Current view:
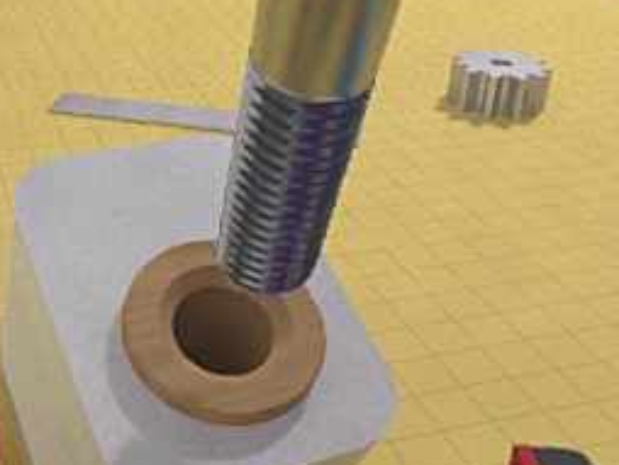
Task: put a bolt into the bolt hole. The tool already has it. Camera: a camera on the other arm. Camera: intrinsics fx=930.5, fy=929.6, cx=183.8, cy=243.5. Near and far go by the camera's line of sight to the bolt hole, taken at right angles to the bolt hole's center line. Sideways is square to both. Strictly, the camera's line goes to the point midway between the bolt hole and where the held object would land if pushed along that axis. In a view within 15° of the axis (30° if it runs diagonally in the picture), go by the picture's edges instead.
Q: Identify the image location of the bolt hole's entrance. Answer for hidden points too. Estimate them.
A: (227, 321)
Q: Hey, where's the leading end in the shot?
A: (264, 257)
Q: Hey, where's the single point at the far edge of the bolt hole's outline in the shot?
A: (244, 283)
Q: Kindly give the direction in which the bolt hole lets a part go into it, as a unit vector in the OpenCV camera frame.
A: [-0.19, 0.59, 0.78]
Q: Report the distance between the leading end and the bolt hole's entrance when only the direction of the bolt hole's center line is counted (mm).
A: 9
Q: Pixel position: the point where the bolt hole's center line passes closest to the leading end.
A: (246, 278)
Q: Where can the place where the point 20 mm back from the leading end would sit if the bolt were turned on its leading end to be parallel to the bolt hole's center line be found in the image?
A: (317, 140)
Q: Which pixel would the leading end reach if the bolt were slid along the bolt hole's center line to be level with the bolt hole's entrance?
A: (245, 300)
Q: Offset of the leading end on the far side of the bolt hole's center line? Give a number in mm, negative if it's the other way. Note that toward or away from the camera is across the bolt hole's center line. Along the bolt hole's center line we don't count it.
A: +4
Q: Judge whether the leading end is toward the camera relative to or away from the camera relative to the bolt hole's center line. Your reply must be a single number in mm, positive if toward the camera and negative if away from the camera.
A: -4
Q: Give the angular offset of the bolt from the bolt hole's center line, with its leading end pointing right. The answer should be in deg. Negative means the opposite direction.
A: +6
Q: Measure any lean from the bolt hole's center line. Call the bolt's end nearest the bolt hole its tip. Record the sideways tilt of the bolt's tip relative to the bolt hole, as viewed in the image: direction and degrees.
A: Right, 6°
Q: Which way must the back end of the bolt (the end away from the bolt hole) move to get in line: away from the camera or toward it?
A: Away from the camera
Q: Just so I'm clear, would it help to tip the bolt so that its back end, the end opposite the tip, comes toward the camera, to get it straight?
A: No
